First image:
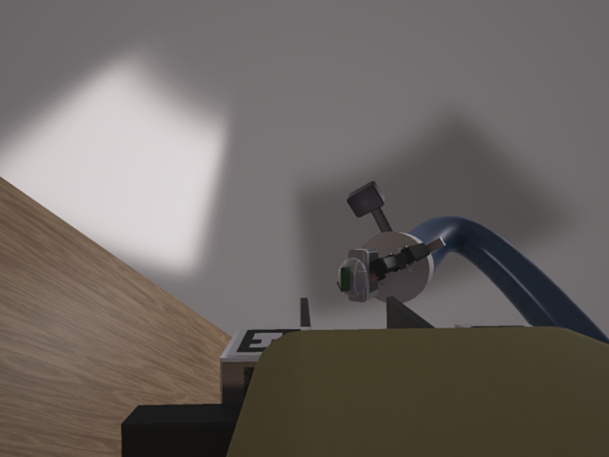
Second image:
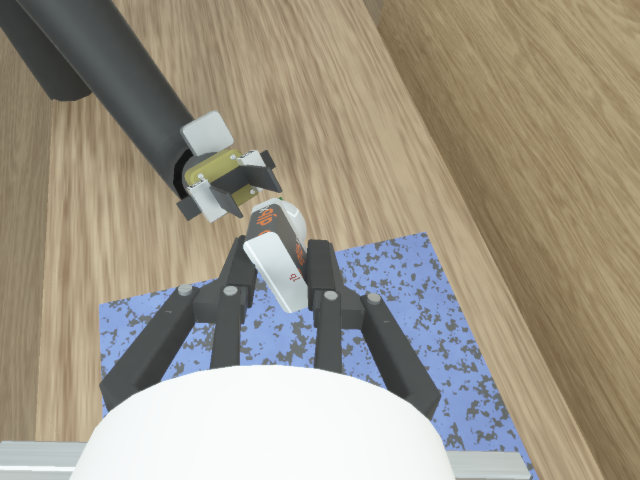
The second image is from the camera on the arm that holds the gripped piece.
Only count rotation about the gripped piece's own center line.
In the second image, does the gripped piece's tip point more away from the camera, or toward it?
Away
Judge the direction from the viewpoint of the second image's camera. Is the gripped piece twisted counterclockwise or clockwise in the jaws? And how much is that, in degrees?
Counterclockwise, 29 degrees
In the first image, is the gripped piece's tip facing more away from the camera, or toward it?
Toward
